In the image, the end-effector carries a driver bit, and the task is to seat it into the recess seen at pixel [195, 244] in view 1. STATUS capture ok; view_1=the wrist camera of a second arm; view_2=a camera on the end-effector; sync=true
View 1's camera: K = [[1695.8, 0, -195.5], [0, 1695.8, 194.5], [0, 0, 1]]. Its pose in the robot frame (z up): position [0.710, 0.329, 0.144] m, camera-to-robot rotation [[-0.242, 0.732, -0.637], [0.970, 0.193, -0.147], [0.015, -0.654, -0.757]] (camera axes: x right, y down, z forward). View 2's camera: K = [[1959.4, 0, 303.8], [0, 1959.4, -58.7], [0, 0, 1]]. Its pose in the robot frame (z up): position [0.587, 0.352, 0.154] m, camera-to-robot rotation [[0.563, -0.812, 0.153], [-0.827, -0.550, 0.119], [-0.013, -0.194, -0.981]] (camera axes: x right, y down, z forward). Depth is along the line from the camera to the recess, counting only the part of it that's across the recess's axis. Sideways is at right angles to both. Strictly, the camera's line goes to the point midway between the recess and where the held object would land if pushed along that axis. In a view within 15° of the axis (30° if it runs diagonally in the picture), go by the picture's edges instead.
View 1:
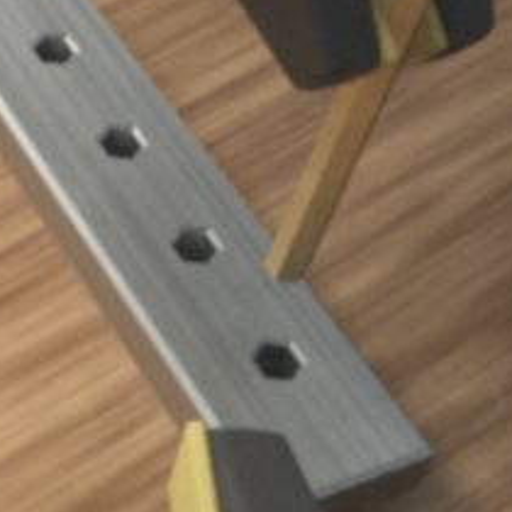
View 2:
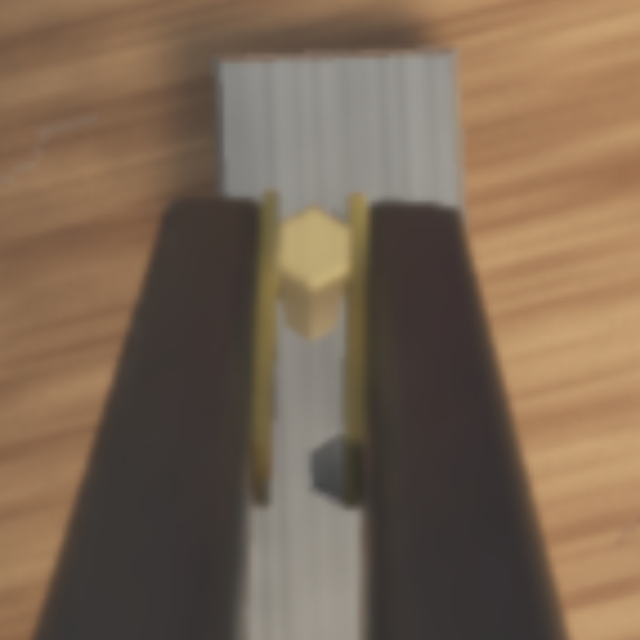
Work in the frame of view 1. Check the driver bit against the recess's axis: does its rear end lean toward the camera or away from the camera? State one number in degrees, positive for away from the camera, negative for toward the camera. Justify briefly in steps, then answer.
Leading end at (285, 269)
30 mm back along its center line: (366, 86)
If it were straight, that would be at (358, 71)
The difference has a component of 11.9 px toward the camera
At about 7.22 px/mm, that's 11.9 / 7.22 = 1.6 mm
Its rear end leans asin(1.6 / 30) = 3° that way, so its leading end points away from the camera
Answer: -3
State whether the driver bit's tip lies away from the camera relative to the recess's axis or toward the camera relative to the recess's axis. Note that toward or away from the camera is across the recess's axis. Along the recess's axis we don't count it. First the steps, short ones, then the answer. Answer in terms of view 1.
Leading end at (285, 269), recess at (195, 244)
Gap along the axis ≈ 9.0 mm
Pushed straight in, it lands at (266, 318)
Its miss has a component of 48.5 px toward the camera
Scale that way ≈ 6.7 px/mm
Offset = 48.5 / 6.7 = 7.2 mm
Answer: toward
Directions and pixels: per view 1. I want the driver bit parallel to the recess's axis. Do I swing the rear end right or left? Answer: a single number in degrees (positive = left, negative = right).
2
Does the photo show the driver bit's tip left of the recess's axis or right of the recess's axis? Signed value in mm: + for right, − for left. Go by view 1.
10.0
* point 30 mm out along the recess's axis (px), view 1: (251, 59)
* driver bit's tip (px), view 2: (311, 312)
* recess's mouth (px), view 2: (340, 467)
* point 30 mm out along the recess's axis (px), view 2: (343, 499)
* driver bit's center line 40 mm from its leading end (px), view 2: (312, 259)
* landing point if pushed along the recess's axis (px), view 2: (312, 313)
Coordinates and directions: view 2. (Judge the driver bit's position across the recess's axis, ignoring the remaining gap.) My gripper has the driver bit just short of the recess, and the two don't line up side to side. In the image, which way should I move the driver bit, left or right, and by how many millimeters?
Right, 2.3 mm
